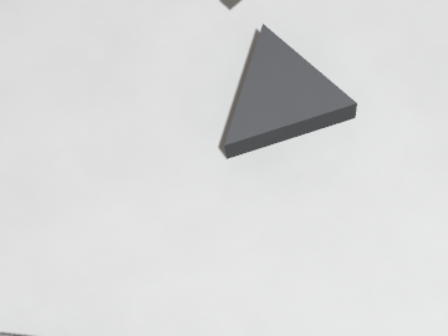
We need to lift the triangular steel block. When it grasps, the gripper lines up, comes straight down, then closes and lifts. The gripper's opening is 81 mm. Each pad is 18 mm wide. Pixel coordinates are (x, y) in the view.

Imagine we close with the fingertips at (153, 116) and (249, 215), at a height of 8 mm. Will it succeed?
No
